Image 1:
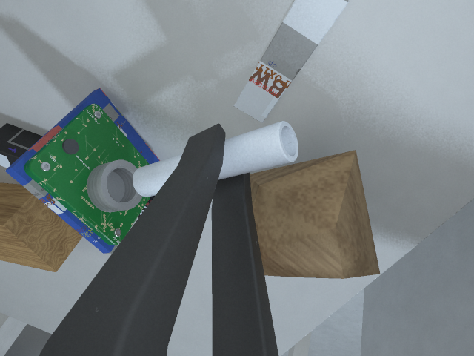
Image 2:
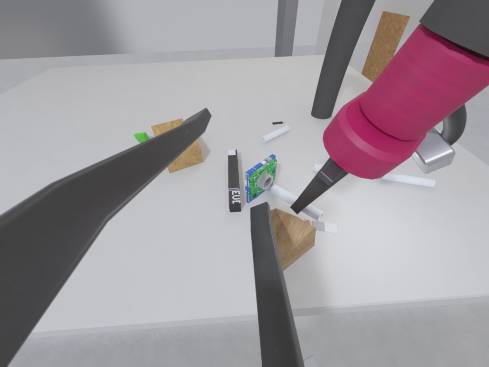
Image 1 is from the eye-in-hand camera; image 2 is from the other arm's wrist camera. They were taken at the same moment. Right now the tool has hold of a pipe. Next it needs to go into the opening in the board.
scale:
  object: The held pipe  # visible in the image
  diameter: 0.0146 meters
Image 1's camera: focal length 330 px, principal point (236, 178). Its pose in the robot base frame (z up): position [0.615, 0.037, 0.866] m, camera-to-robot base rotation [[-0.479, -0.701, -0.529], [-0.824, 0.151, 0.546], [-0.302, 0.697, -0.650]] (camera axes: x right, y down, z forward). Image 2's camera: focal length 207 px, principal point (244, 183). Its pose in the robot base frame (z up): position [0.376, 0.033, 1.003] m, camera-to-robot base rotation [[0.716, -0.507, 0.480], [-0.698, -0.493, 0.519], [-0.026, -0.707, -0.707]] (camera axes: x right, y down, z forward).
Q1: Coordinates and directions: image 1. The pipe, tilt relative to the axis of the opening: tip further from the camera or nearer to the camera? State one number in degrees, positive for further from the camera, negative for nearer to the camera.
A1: 2
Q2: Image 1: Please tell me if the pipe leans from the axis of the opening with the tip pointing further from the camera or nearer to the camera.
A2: further
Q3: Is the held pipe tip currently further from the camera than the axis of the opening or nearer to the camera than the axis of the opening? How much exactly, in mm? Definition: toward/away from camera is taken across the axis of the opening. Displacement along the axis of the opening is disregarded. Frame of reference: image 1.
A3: 2.2 mm further
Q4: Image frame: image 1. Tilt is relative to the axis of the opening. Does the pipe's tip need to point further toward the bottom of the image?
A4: No
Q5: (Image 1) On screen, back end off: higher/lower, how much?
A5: Higher, 2°
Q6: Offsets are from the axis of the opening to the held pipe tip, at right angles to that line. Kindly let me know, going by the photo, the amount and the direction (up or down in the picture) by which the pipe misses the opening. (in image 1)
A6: Down, 0.9 mm
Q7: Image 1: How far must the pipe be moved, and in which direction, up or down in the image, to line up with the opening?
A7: 0.9 mm up
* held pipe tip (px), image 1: (145, 181)
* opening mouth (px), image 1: (123, 184)
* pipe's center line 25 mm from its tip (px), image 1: (182, 171)
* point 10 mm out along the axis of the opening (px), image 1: (137, 181)
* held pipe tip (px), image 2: (273, 188)
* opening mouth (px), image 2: (267, 182)
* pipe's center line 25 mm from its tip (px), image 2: (287, 196)
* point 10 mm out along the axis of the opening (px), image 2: (272, 186)
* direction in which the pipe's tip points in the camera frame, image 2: [-0.73, -0.47, 0.49]
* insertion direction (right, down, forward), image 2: [-0.70, -0.49, 0.52]
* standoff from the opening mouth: 13.0 mm
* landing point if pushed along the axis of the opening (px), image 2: (266, 184)
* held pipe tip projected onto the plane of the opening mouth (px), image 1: (127, 185)
